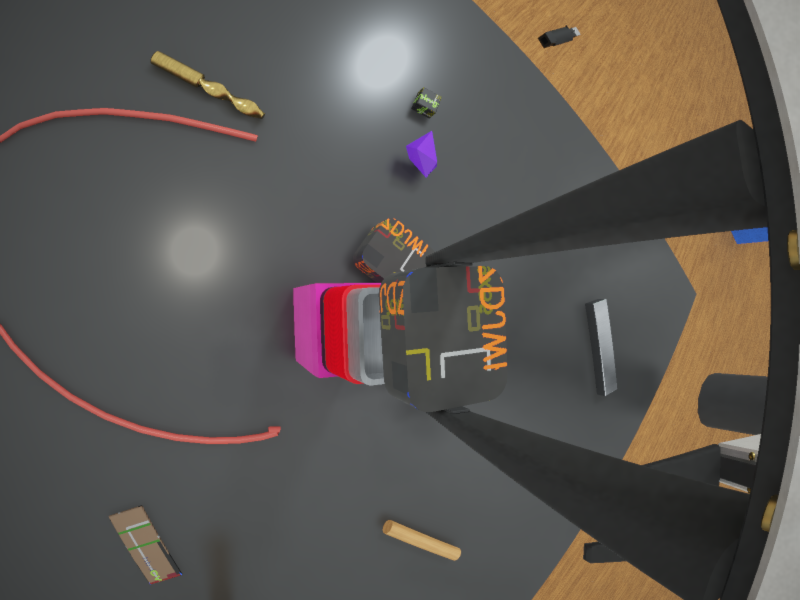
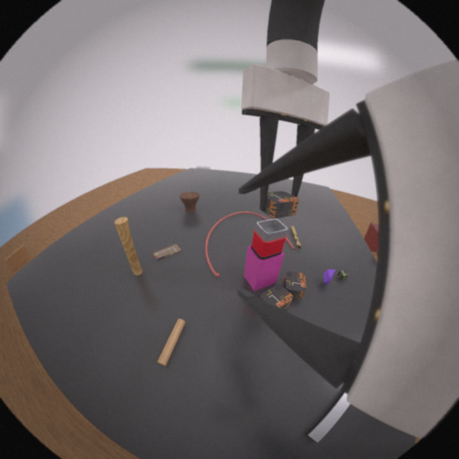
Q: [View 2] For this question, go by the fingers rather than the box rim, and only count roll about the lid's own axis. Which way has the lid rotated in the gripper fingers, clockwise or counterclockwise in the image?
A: Counterclockwise
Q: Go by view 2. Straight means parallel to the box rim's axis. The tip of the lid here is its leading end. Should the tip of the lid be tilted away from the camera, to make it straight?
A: Yes
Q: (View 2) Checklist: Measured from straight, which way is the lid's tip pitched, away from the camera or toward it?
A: The tip is pitched 3° toward the camera.
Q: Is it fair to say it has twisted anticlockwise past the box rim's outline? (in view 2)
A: Yes
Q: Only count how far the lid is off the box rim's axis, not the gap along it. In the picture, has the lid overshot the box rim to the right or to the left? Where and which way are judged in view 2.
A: It has overshot to the right.
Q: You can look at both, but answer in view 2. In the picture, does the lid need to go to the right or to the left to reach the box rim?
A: It needs to go to the left.
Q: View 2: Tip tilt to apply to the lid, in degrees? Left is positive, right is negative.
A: +3°
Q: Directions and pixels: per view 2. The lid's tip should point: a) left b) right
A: a
